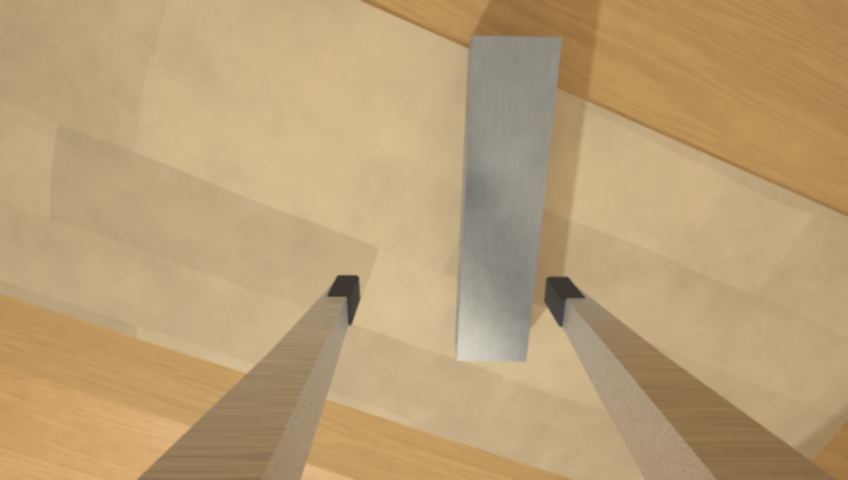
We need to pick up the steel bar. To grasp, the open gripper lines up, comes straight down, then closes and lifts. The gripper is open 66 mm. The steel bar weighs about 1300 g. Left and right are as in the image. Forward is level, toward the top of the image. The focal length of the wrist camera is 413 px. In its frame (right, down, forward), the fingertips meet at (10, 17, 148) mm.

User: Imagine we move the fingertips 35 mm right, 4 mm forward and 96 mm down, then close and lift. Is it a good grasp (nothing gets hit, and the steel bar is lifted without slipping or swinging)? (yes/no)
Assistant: yes

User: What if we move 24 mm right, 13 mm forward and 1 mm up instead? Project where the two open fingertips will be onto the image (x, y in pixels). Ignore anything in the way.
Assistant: (426, 256) and (617, 257)

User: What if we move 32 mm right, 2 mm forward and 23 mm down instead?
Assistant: (446, 259) and (608, 261)

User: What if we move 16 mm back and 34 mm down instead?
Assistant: (373, 289) and (520, 290)
